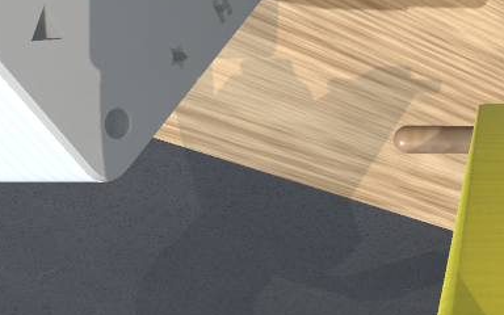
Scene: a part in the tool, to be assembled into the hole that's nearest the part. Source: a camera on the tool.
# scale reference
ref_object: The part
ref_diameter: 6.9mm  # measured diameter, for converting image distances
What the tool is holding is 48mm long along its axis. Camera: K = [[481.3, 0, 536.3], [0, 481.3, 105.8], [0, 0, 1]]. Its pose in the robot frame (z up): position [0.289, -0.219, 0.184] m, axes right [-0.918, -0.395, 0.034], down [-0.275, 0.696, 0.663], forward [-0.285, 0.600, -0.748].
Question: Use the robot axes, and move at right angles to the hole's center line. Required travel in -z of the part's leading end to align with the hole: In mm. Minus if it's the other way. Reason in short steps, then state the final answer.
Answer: Move down in the image ≈ -3.3 mm, along [-0.25, 0.66, 0.70]
Move away from the camera ≈ -2.8 mm, along [-0.25, 0.66, -0.71]
z: -3.3 × 0.7 + -2.8 × -0.71 = -0.3 mm
So: +0.3

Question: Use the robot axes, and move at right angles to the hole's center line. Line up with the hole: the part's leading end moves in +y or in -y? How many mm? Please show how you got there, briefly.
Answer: Move down in the image ≈ -3.3 mm, along [-0.25, 0.66, 0.70]
Move away from the camera ≈ -2.8 mm, along [-0.25, 0.66, -0.71]
y: -3.3 × 0.66 + -2.8 × 0.66 = -4.0 mm
So: -y, 4.0 mm

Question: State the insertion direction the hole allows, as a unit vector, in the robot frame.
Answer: [0.93, 0.36, 0.00]

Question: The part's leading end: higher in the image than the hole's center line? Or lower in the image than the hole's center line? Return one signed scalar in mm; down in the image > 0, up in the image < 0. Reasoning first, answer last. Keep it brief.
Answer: Tip at (394, 139), hole at (119, 123)
Gap along the axis ≈ 62.8 mm
Pushed straight in, it lands at (127, 137)
Its miss has a component of 14.0 px down in the image
Scale that way ≈ 4.24 px/mm
Offset = 14.0 / 4.24 = 3.3 mm
So: +3.3

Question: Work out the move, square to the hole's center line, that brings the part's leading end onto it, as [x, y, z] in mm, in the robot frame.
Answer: [1.5, -4.0, -0.3]

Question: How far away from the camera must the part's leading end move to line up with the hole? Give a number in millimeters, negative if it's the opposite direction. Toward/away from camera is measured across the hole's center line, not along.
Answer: -2.8

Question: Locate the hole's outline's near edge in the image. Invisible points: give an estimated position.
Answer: (106, 123)

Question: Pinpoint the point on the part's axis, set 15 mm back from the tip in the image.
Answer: (455, 139)

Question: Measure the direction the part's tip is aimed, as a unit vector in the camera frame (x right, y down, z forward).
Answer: [-1.00, -0.01, -0.05]

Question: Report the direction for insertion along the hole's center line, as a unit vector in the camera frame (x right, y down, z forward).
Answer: [-1.00, -0.01, -0.05]

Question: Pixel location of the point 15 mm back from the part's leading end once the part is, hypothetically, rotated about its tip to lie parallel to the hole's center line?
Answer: (455, 139)

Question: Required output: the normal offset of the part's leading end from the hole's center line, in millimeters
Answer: 4.3 mm

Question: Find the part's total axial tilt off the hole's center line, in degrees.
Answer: 0 degrees
